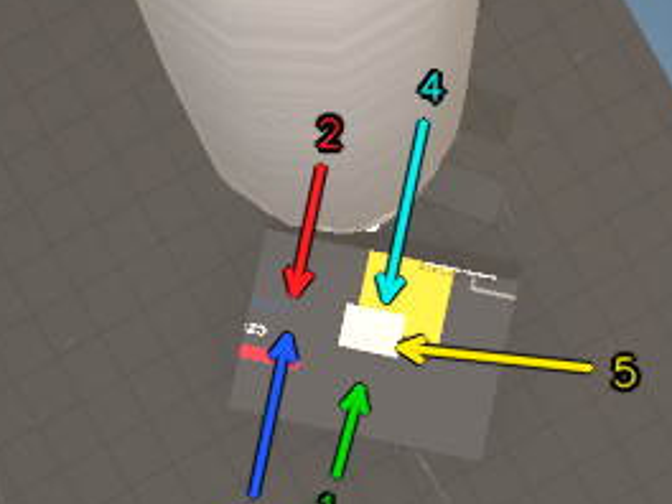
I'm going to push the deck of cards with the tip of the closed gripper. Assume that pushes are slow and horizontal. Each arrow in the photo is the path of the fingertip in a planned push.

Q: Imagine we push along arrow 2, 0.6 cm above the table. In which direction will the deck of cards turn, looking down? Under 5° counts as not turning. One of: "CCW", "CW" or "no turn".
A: CCW
